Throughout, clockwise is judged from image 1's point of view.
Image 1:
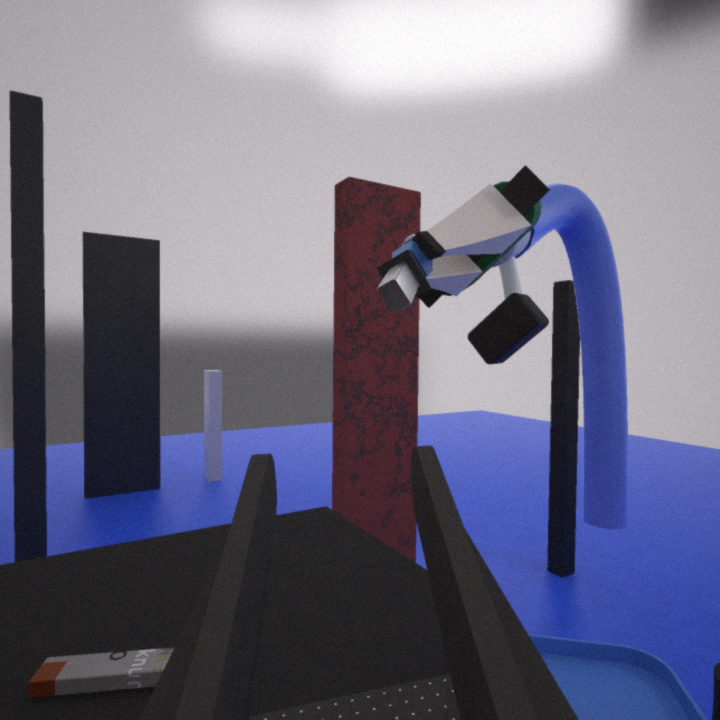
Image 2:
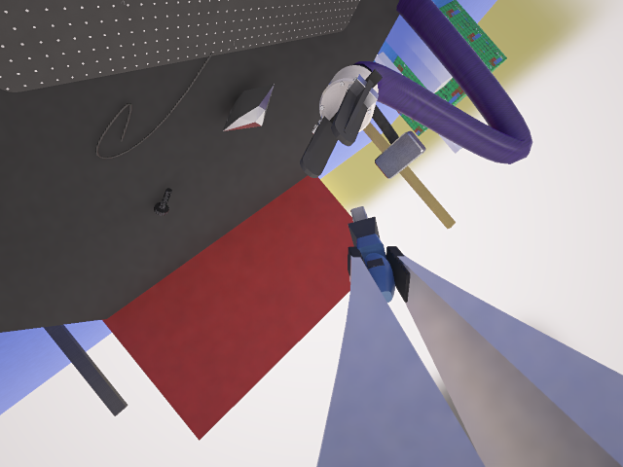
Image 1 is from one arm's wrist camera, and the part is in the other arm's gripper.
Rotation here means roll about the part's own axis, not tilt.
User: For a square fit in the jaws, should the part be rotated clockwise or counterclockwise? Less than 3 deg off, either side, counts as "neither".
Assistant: counterclockwise
